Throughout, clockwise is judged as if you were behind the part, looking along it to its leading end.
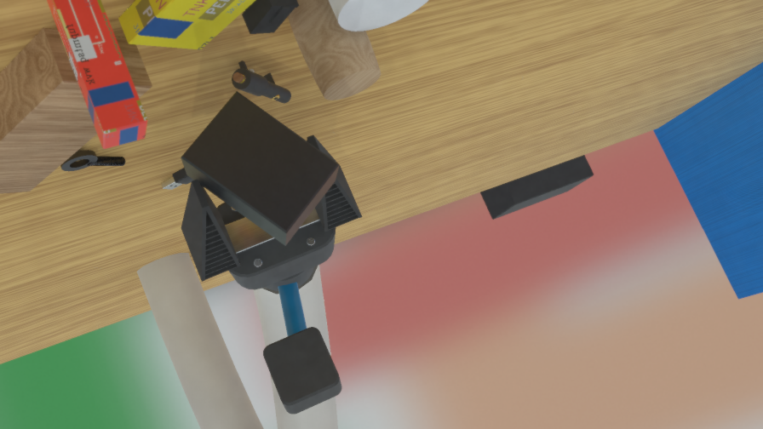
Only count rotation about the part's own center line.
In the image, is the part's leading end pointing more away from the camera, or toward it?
toward

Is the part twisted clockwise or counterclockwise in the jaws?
clockwise
